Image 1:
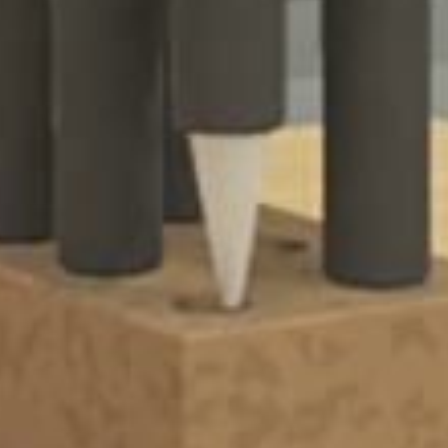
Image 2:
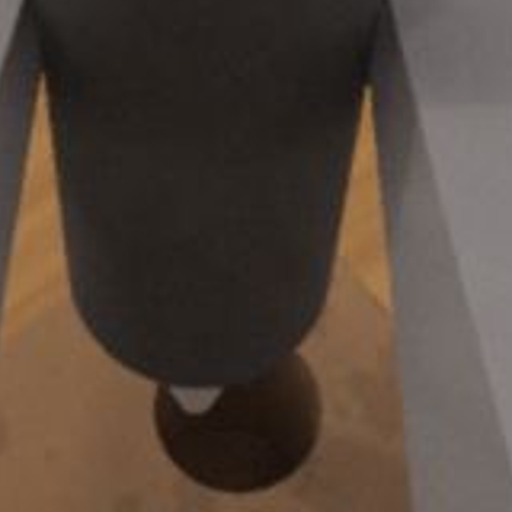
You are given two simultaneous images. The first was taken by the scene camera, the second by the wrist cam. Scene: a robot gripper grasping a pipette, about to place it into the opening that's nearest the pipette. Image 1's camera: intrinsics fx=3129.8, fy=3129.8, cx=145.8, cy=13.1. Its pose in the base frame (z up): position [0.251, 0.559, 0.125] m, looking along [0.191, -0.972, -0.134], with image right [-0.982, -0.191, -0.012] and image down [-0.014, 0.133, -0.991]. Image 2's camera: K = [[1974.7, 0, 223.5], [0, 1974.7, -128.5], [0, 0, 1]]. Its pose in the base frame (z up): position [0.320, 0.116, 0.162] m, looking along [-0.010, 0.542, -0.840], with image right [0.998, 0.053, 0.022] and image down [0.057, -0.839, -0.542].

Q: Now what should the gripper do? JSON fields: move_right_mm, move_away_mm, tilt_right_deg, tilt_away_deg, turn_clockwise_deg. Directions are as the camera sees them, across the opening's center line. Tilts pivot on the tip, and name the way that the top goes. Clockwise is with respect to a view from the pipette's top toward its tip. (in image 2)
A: {"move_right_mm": 2.9, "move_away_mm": -0.5, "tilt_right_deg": 0, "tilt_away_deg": 0, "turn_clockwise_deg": 0}
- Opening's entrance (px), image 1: [210, 304]
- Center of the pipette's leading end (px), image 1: [231, 305]
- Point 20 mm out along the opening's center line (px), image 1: [209, 156]
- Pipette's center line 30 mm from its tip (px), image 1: [229, 81]
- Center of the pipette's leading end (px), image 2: [195, 397]
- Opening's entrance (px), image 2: [237, 408]
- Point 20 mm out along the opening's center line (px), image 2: [247, 302]
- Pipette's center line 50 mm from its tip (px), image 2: [206, 54]
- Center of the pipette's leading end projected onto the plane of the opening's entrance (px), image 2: [195, 398]
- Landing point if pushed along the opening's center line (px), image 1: [231, 306]
